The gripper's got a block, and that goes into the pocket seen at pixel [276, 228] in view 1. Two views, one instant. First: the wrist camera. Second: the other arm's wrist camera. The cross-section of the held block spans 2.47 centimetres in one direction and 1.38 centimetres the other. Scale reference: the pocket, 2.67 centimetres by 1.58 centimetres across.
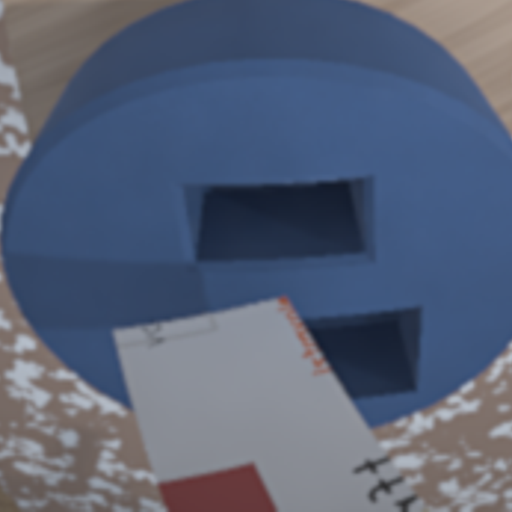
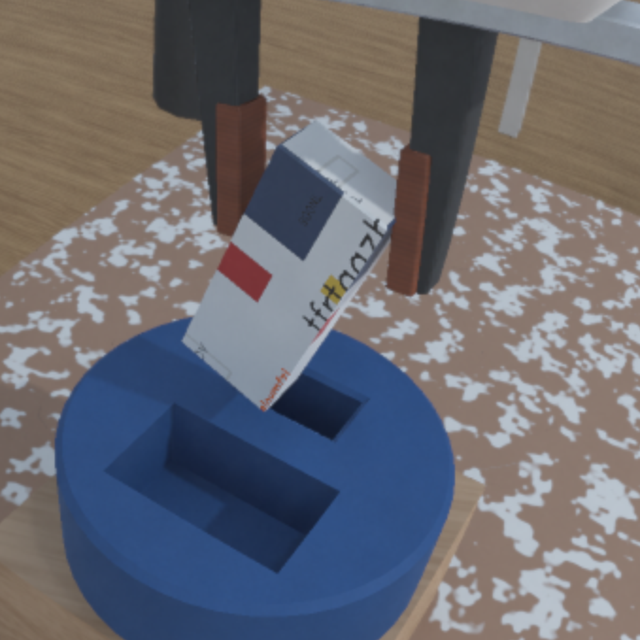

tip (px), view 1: (205, 342)
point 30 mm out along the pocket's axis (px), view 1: (286, 380)
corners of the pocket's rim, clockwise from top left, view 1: (181, 190), (365, 182), (366, 258), (194, 266)
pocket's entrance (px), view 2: (301, 393)
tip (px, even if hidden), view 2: (239, 361)
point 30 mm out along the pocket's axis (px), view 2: (318, 297)
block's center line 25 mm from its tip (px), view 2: (278, 294)
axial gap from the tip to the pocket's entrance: 13.0 mm
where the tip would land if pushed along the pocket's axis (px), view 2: (234, 401)
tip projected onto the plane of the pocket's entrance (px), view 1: (209, 285)

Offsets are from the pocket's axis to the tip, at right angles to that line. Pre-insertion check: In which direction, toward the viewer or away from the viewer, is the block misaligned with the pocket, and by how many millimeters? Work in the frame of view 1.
Away from the viewer, 13.4 mm

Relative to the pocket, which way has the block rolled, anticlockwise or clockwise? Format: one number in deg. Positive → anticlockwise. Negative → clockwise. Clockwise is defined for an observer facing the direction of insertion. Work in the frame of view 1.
-2

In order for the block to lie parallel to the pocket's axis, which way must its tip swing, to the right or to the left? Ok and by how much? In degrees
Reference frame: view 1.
right, 18°

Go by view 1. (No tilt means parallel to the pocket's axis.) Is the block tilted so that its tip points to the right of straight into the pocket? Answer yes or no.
no

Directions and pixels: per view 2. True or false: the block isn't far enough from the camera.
True

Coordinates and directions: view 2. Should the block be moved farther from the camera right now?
Yes
